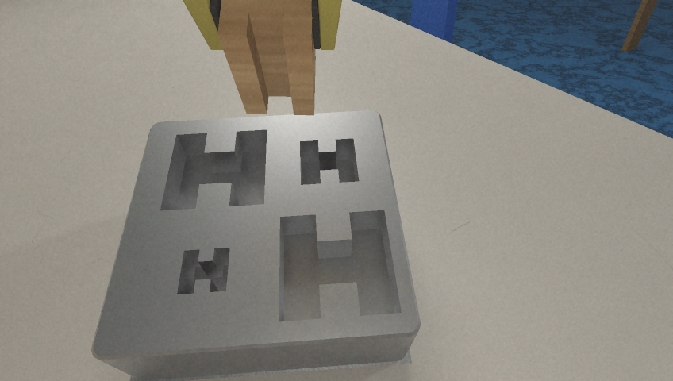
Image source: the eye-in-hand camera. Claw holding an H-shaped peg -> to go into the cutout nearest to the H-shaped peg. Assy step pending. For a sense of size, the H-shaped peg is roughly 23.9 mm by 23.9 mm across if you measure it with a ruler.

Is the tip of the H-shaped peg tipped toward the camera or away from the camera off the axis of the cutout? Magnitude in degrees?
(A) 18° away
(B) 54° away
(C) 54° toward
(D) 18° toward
A
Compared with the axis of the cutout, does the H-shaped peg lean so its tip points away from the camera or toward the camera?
Away
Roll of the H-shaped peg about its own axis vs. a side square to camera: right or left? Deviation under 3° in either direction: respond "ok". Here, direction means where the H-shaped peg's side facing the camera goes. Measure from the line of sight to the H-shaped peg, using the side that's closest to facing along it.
Left
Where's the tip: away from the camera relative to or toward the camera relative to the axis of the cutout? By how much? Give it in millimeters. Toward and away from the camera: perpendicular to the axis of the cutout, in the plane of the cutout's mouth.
Away, 1.9 mm
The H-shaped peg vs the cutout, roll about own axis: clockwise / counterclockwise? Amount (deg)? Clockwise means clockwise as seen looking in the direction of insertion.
Clockwise, 4°
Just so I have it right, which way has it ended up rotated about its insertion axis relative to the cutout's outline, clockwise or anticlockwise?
Clockwise
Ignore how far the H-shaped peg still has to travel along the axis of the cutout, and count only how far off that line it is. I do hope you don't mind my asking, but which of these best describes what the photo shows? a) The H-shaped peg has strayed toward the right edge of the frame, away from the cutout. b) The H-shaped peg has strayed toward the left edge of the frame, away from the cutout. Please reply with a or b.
b
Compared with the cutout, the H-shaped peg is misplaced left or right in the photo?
Left
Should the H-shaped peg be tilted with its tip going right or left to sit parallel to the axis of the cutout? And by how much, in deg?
0°
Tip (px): [282, 85]
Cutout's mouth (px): [328, 160]
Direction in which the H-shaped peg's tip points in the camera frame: [-0.04, 0.30, 0.95]
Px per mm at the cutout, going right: 2.2
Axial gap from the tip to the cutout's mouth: 42.6 mm
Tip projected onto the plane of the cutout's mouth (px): [293, 160]
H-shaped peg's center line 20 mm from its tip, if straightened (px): [274, 36]
